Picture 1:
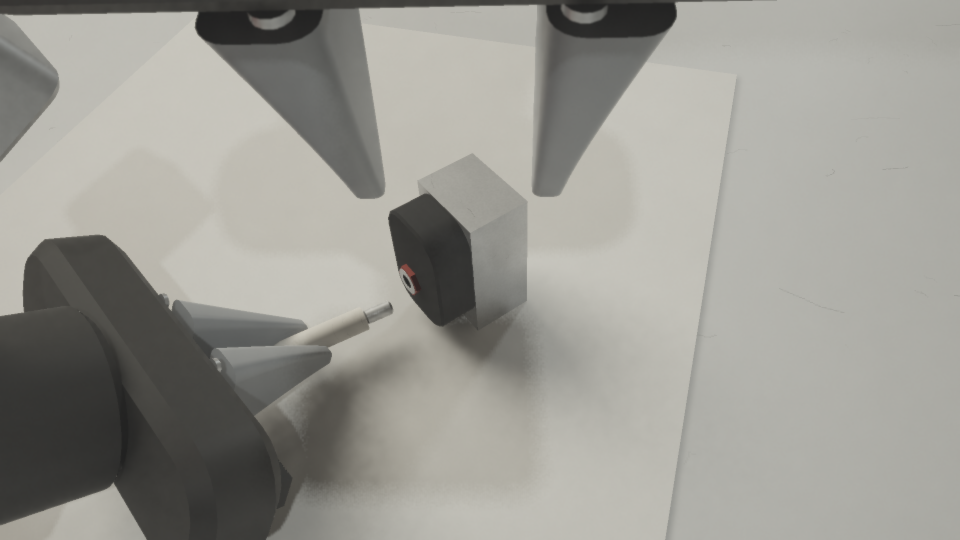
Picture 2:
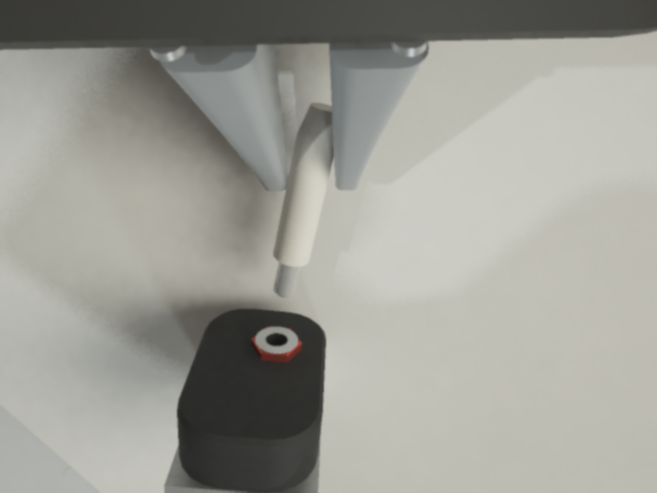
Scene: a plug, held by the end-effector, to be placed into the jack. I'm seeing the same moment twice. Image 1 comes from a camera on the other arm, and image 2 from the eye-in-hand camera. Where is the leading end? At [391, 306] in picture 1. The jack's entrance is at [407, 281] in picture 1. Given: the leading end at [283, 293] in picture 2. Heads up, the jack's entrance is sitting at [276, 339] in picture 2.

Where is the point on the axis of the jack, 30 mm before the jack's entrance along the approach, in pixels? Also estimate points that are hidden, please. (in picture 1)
[335, 321]
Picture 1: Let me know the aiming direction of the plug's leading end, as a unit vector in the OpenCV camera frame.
[0.88, -0.38, 0.28]
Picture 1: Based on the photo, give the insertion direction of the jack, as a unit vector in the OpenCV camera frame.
[0.81, -0.47, 0.35]
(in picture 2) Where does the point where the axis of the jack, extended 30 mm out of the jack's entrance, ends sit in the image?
[283, 232]
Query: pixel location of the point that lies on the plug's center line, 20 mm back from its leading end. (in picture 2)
[298, 224]
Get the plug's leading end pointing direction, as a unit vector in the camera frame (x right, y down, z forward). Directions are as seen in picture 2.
[-0.22, 0.86, 0.45]
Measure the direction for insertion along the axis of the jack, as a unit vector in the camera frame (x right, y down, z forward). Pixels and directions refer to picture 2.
[-0.09, 0.88, 0.46]
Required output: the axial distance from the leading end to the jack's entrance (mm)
8.1
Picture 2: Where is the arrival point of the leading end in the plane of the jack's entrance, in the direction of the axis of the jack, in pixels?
[281, 318]
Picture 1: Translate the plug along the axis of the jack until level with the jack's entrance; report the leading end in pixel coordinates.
[409, 296]
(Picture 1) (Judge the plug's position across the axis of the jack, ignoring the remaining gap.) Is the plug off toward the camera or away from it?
away
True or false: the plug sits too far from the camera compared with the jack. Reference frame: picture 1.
True
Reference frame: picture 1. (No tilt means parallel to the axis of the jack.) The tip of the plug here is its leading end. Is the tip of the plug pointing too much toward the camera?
Yes
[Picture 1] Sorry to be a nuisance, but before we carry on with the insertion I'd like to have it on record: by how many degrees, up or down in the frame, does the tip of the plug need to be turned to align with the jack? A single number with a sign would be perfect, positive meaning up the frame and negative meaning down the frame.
+6°
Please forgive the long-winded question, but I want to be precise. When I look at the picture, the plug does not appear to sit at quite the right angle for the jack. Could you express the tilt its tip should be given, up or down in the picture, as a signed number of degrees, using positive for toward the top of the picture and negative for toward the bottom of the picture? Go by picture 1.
+6°
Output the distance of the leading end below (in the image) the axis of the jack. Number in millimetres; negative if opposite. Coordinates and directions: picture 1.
5.3
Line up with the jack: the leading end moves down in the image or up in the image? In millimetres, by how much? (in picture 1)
5.3 mm up
